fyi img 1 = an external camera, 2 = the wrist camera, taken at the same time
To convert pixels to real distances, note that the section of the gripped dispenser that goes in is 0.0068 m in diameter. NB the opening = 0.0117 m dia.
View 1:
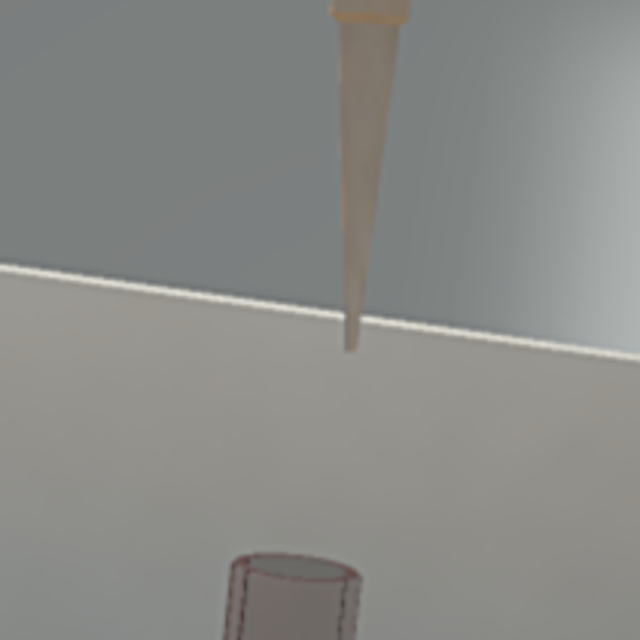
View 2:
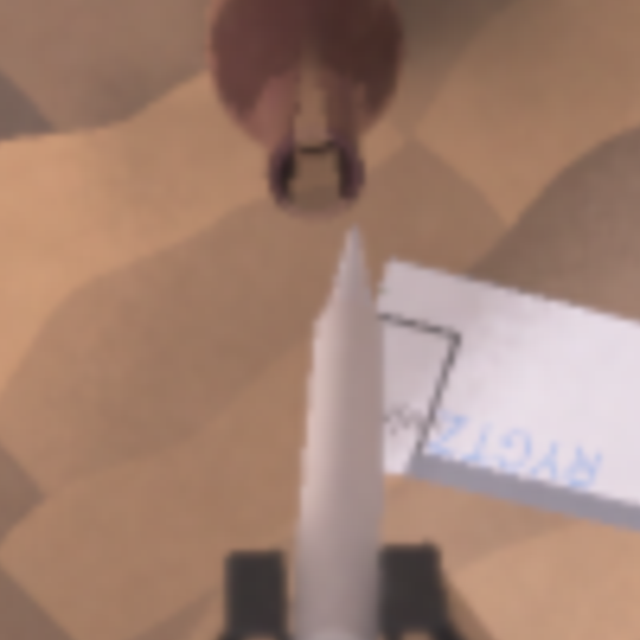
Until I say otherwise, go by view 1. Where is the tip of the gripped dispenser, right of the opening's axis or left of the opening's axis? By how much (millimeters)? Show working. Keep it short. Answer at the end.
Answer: Tip at (350, 351), opening at (297, 567)
Gap along the axis ≈ 25.9 mm
Pushed straight in, it lands at (324, 577)
Its miss has a component of 28.8 px right
Scale that way ≈ 8.7 px/mm
Offset = 28.8 / 8.7 = 3.3 mm
Answer: Right, 3.3 mm
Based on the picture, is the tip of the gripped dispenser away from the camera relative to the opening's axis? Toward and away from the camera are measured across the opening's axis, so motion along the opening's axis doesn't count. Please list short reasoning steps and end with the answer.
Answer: View 1: tip at (350, 351), opening at (297, 567)
View 2: tip at (354, 230), opening at (315, 175)
Let g be the gap along the axis, d the offset away from view 1's camera, and s the offset to the right in view 1
s ≈ 3.3 mm
In view 1 it looks 24.6 mm out along the axis: 0.98 g + 0.21 d = 24.6
In view 2 it looks 8.2 mm out along the axis: 0.3 g - 0.68 d - 0.67 s = 8.2
Solving: g = 25.9 mm, d = -3.9 mm
Answer: No
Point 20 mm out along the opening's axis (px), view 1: (316, 396)
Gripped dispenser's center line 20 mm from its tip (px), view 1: (360, 169)
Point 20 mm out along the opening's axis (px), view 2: (319, 218)
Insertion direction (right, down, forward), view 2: [0.00, -0.53, 0.85]
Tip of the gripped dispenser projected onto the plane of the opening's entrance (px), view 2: (347, 174)
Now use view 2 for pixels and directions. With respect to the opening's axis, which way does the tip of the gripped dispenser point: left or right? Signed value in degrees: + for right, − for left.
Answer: 4
